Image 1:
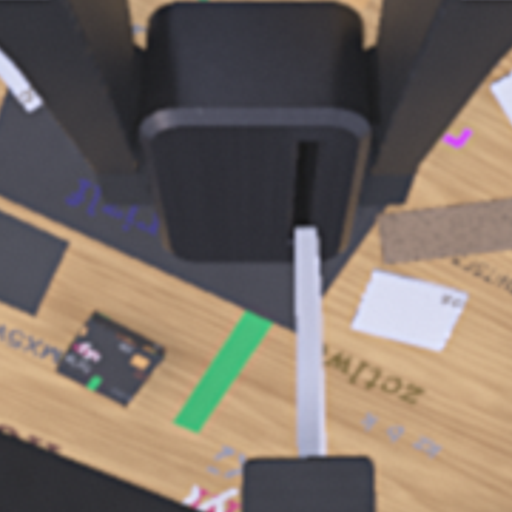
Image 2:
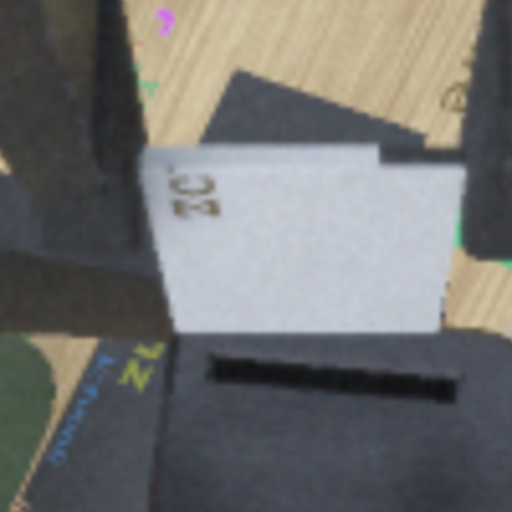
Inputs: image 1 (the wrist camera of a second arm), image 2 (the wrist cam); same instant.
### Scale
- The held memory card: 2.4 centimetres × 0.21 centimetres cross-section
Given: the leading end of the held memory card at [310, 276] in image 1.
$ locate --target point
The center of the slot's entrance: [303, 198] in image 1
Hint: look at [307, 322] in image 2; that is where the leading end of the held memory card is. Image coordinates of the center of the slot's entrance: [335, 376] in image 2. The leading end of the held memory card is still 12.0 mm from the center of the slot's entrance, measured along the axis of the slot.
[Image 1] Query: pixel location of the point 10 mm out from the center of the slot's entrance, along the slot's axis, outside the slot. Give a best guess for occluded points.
[305, 271]
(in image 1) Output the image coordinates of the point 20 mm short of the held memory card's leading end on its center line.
[313, 443]
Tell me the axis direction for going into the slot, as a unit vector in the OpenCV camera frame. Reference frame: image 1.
[0.00, -0.93, 0.37]
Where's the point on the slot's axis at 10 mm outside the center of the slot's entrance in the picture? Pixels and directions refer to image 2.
[337, 338]
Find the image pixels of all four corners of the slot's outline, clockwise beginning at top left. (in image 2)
[214, 353], [458, 376], [457, 399], [212, 376]
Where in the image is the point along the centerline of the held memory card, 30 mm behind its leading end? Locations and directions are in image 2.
[302, 169]
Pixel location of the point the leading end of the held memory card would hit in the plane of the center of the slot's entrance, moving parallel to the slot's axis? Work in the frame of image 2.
[307, 369]
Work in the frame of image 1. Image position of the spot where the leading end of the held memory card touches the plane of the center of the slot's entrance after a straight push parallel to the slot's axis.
[308, 186]
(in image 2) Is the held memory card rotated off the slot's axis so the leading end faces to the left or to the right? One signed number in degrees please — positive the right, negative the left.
1
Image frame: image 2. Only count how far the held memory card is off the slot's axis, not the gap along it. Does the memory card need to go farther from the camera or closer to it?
Closer to the camera, by 0.6 mm.
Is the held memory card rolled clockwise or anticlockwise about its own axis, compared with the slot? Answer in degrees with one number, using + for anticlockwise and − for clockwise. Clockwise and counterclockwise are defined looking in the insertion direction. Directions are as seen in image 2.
6
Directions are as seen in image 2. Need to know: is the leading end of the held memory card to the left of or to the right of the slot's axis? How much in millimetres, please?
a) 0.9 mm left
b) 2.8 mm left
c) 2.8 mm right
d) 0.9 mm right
b
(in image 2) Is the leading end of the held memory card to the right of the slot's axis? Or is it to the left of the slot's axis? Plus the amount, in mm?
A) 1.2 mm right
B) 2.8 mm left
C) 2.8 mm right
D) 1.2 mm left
B
